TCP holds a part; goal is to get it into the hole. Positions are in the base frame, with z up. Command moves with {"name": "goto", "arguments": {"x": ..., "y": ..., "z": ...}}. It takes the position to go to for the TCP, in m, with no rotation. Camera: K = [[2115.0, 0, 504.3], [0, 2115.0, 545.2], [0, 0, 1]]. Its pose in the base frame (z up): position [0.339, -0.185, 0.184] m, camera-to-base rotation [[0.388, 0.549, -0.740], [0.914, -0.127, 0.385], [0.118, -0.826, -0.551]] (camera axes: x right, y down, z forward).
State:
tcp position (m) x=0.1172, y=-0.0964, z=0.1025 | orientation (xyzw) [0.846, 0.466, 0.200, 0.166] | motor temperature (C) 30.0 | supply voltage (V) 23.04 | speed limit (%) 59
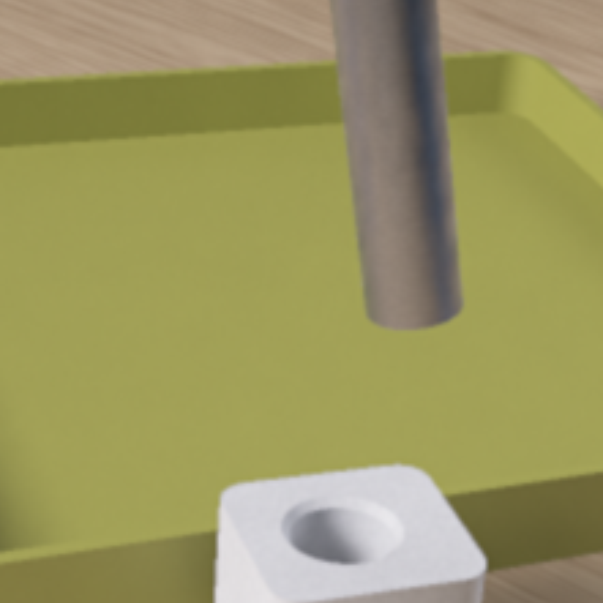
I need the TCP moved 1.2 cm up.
{"name": "goto", "arguments": {"x": 0.1172, "y": -0.0964, "z": 0.1145}}
